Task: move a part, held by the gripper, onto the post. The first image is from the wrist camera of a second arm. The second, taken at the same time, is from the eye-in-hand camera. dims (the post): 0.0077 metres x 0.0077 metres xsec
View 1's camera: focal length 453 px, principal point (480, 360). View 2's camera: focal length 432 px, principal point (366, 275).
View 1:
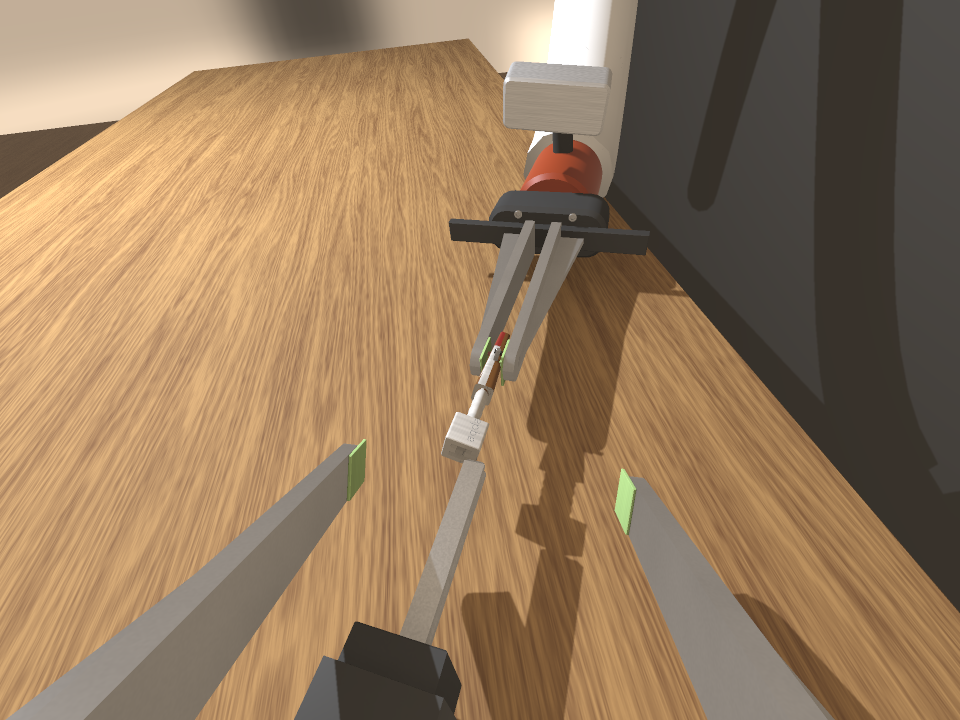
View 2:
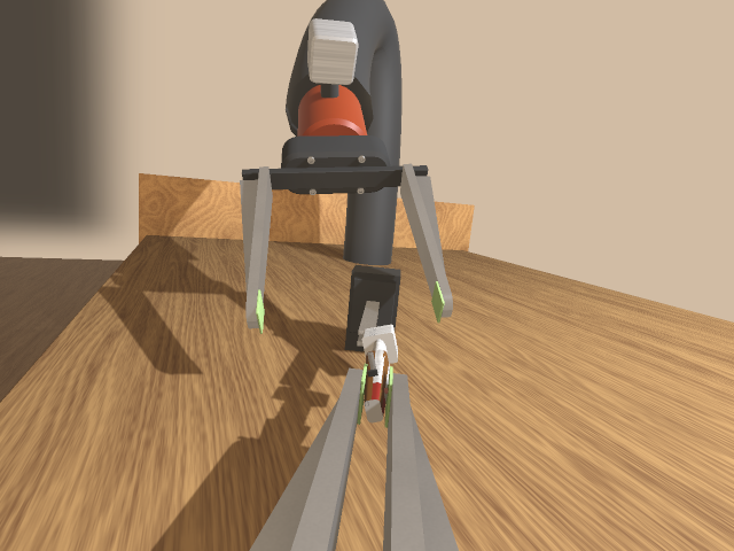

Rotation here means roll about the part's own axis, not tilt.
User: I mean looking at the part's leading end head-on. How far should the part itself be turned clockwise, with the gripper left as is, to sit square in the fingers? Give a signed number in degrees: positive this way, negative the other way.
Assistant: -17
